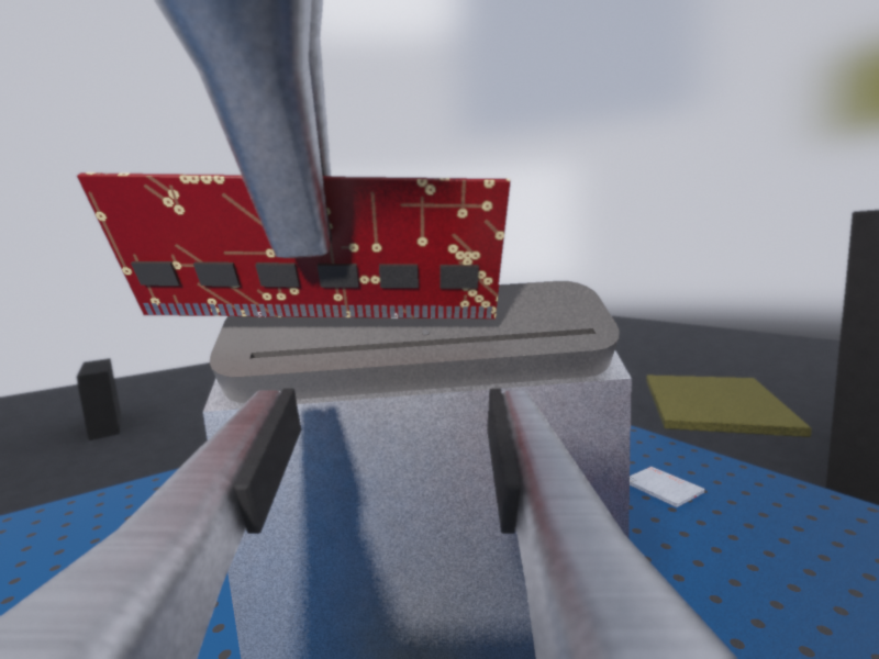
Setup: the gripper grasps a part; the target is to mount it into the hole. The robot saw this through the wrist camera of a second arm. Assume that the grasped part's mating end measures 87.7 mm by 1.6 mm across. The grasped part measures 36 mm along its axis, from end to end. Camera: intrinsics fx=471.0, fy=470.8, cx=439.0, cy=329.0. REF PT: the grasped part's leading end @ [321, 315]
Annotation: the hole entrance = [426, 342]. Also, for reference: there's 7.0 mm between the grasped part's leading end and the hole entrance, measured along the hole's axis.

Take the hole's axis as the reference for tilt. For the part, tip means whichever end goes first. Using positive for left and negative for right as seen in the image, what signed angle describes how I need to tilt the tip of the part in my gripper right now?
-2°

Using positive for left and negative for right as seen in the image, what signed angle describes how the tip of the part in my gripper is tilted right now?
2°

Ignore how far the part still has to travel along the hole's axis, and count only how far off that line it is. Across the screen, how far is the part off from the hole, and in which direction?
25.4 mm to the left

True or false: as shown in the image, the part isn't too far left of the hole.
False

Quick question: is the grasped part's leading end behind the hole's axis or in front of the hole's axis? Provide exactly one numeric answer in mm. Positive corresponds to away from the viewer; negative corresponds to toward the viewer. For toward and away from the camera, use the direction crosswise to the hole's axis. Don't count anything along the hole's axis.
7.6

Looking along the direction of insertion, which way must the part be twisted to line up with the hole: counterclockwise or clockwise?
counterclockwise

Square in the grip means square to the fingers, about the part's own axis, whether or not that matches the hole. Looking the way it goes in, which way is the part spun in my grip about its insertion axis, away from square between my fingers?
Clockwise

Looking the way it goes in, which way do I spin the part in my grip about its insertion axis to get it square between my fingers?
Counterclockwise
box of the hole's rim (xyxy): [255, 328, 590, 358]
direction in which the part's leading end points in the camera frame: [-0.02, 0.77, 0.63]
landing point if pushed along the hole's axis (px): [325, 337]
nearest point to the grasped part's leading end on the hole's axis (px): [425, 321]
